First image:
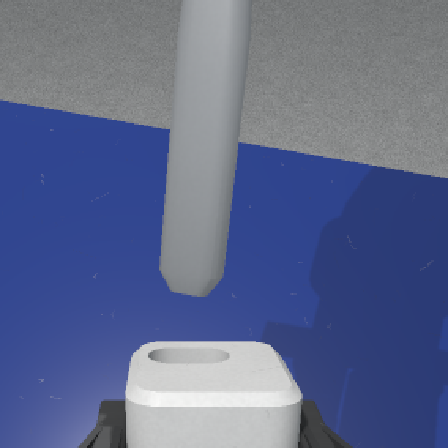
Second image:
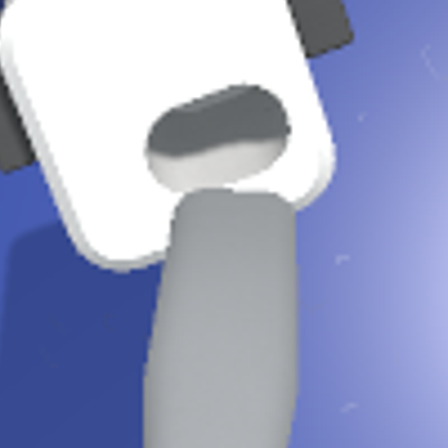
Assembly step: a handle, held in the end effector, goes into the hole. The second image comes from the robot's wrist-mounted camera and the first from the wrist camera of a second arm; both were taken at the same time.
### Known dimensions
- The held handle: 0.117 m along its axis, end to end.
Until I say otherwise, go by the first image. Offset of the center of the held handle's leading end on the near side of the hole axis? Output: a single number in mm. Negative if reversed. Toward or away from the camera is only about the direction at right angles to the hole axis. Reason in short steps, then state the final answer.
The first image: leading end at (189, 292), hole at (188, 355)
The second image: leading end at (234, 209), hole at (217, 140)
Let g be the gap along the axis, d the offset away from the first image's camera, and s the offset to the right in the first image
s ≈ -0.1 mm
In the first image it looks 12.7 mm out along the axis: 0.95 g + 0.3 d = 12.7
In the second image it looks 7.5 mm out along the axis: 0.28 g + 0.95 d + 0.14 s = 7.5
Solving: g = 12.0 mm, d = 4.4 mm
Answer: -4.4

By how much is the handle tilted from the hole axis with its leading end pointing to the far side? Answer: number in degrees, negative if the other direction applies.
0

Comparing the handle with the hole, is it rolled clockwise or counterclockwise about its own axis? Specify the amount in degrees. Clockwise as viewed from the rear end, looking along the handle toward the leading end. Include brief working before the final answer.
Across its leading end, its midline runs from (171, 289) to (207, 295)
Matched to the hole, that would run from (170, 290) to (208, 293)
So it's rolled about 22° clockwise
Answer: clockwise, 22°
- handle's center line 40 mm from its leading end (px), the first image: (210, 72)
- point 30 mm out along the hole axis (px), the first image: (190, 201)
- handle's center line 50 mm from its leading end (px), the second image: (217, 412)
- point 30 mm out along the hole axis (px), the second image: (230, 228)
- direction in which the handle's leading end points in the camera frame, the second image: [0.14, -0.48, 0.87]
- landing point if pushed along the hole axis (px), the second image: (229, 176)
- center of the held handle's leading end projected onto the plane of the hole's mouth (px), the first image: (188, 348)
